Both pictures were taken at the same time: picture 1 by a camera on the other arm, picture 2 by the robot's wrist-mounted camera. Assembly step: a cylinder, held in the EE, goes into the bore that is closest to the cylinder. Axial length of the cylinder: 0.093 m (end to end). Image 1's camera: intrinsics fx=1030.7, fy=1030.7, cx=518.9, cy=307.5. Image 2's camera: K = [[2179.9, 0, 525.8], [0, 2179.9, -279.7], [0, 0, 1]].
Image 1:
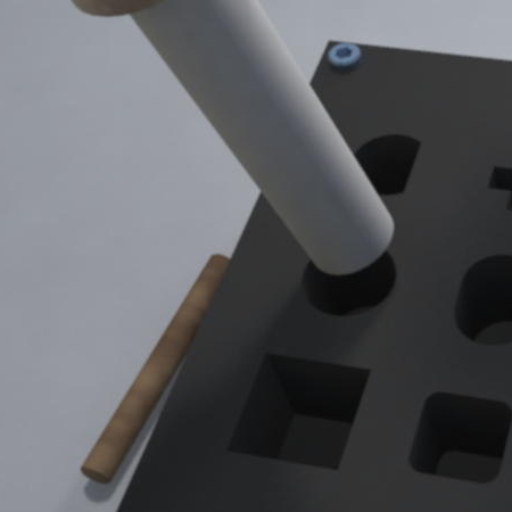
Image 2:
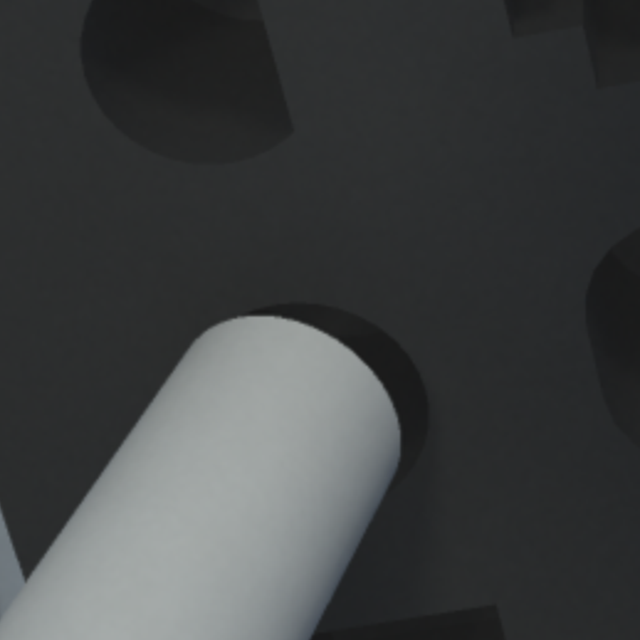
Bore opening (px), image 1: (349, 276)
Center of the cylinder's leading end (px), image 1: (352, 238)
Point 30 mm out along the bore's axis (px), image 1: (314, 164)
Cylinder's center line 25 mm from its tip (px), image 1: (285, 140)
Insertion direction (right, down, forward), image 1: [0.04, 0.56, 0.83]
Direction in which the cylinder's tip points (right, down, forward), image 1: [0.30, 0.58, 0.76]
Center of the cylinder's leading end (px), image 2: (287, 418)
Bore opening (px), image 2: (304, 411)
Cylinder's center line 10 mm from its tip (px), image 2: (224, 521)
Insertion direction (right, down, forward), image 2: [0.03, -0.30, 0.95]
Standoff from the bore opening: 6 mm
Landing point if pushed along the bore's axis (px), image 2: (299, 362)
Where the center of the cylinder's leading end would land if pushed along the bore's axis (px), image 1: (358, 260)
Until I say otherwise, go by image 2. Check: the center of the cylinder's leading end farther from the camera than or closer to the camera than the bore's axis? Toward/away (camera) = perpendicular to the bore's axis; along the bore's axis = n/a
Closer
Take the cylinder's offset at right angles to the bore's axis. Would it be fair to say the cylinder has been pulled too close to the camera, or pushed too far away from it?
pulled
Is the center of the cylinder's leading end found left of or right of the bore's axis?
Left
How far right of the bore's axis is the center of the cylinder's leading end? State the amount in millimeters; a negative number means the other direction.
-1
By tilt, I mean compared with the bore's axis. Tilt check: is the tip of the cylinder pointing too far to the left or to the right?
right
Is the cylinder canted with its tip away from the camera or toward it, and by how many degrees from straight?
Tip toward the camera, 7°
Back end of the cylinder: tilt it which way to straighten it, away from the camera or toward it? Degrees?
Toward the camera, 7°
